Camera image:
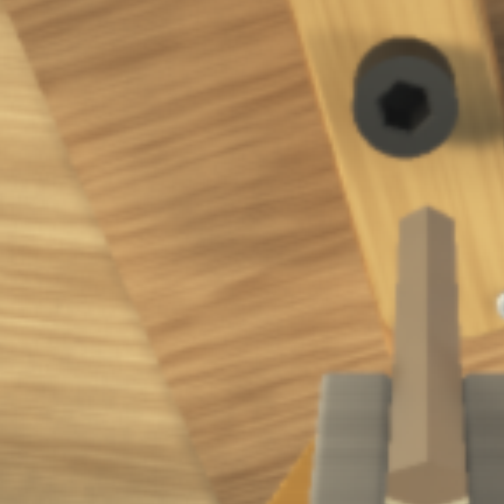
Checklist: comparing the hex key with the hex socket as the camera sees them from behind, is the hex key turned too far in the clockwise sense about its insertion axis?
Yes
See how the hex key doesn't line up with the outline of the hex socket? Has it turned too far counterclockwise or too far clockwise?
clockwise
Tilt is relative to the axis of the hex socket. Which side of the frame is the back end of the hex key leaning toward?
Left
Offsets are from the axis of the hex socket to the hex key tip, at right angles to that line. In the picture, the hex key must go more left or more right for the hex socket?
More left
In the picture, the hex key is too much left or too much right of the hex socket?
Too much right
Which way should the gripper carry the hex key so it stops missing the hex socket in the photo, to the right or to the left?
It should carry it to the left.
